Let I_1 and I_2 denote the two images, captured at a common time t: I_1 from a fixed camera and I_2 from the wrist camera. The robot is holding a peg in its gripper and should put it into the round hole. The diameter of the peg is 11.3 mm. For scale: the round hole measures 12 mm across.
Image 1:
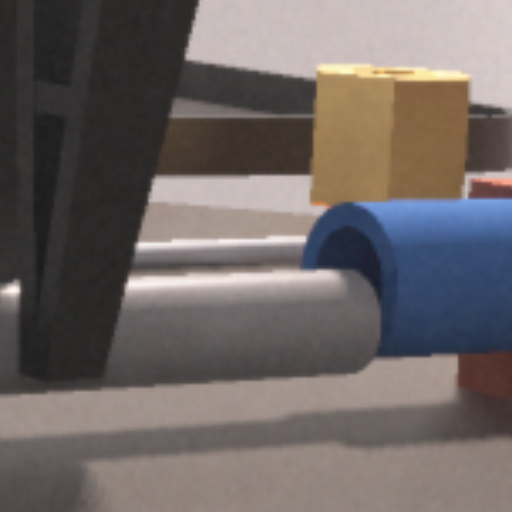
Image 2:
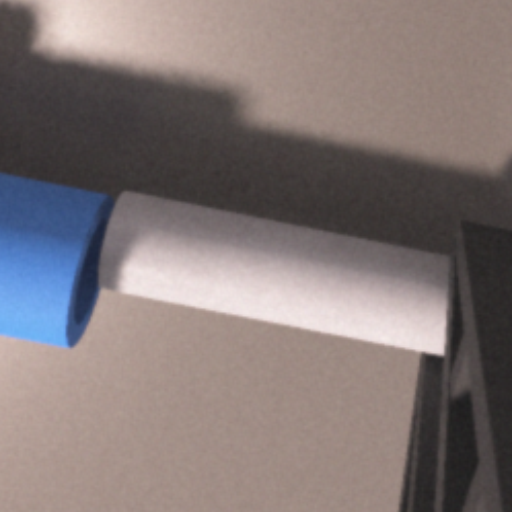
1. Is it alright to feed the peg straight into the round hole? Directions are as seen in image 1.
Not yet. Move the peg 4.3 mm up in the image and 1.2 mm away from the camera. Then slide it straight in.
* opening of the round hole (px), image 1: (348, 281)
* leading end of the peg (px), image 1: (348, 321)
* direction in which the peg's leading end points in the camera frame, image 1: [0.81, -0.06, 0.58]
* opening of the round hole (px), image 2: (92, 270)
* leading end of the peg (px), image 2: (113, 239)
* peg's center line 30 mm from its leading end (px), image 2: (369, 290)
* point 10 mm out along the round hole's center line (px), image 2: (180, 288)
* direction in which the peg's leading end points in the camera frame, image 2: [-0.98, -0.21, -0.07]
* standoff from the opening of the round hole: 1.1 mm
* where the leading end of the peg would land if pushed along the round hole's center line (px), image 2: (104, 237)
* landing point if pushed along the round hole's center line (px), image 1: (356, 321)
